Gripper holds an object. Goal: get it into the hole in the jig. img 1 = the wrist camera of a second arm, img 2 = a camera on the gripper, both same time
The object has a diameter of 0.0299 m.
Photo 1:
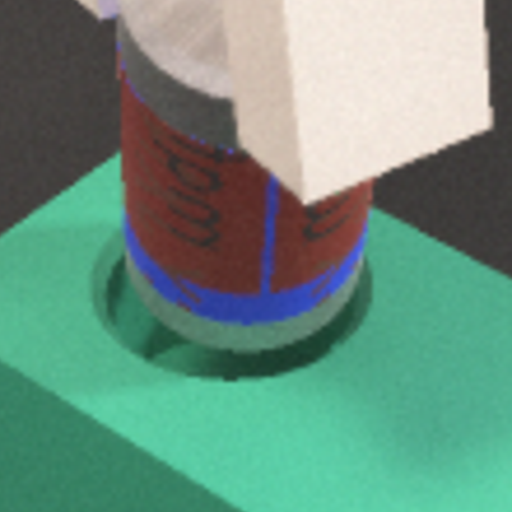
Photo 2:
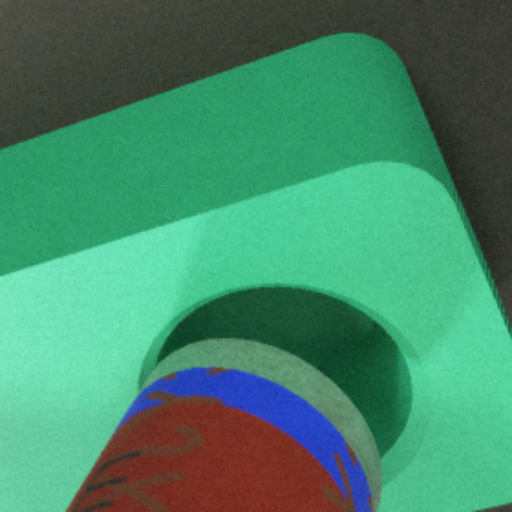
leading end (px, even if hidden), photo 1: (243, 253)
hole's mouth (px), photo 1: (231, 281)
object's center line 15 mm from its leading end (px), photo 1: (246, 189)
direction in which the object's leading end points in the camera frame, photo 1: [-0.03, 0.57, 0.82]
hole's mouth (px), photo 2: (281, 401)
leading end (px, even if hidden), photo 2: (257, 441)
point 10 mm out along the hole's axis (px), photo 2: (287, 460)
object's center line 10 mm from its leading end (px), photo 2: (236, 491)
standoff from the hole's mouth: 7.3 mm
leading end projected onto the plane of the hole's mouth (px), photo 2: (254, 399)
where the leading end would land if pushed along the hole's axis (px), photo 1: (242, 297)
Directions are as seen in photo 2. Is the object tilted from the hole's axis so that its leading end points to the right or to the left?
right
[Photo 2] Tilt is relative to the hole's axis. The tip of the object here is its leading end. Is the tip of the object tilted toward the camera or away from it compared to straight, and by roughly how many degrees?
Away from the camera, 9°
